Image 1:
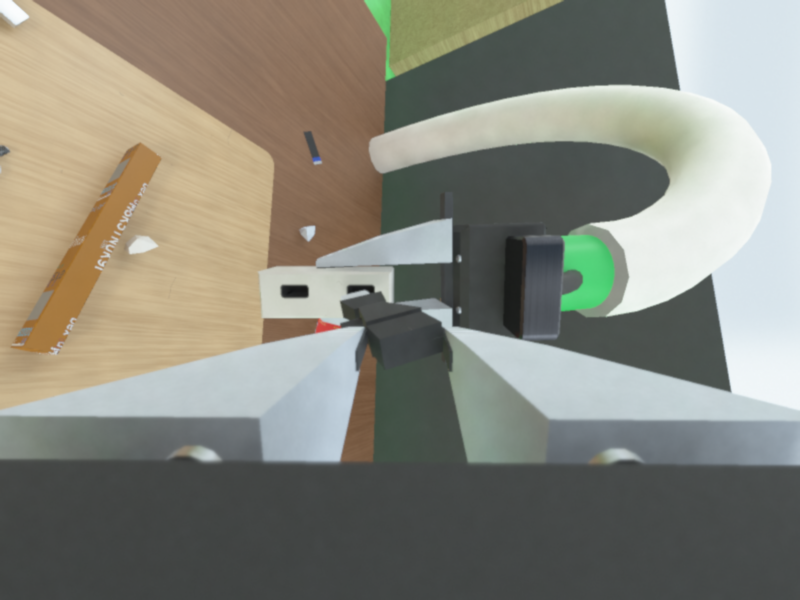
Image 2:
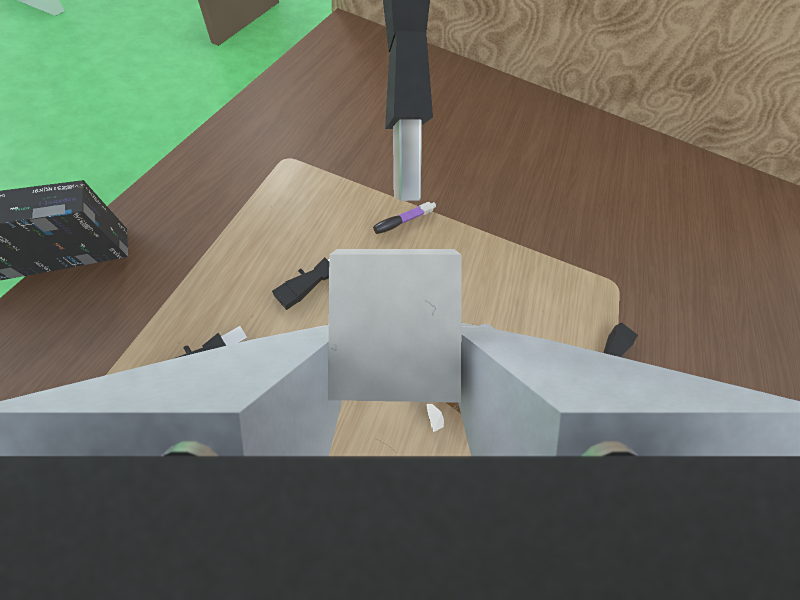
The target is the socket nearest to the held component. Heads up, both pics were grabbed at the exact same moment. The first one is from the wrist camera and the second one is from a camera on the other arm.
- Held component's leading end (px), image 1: (354, 297)
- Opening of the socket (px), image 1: (360, 291)
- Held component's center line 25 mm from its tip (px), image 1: (366, 307)
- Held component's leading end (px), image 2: (406, 198)
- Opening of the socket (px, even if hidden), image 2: (407, 259)
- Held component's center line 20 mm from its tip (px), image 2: (406, 114)
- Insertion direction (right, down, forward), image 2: [-0.01, 1.00, -0.01]
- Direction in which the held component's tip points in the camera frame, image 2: [0.01, 0.94, 0.35]
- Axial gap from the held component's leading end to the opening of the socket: 16.5 mm
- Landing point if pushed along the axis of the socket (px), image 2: (406, 260)
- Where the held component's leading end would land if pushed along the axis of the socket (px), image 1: (358, 292)

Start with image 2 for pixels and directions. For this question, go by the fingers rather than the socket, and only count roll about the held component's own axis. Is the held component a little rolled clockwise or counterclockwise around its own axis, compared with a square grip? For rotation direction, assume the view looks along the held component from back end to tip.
Counterclockwise

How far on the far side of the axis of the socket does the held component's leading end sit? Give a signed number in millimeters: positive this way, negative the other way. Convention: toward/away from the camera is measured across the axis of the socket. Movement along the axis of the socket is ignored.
1.6

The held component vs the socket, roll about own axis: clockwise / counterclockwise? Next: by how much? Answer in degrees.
10 degrees counterclockwise

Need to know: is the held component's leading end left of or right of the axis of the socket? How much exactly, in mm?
0.4 mm left

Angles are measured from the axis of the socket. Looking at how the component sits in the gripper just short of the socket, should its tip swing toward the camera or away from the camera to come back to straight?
Its tip should swing 21° toward the camera.

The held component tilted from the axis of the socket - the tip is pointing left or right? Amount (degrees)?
0 degrees

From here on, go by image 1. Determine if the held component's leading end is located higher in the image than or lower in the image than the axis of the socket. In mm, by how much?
0.4 mm lower
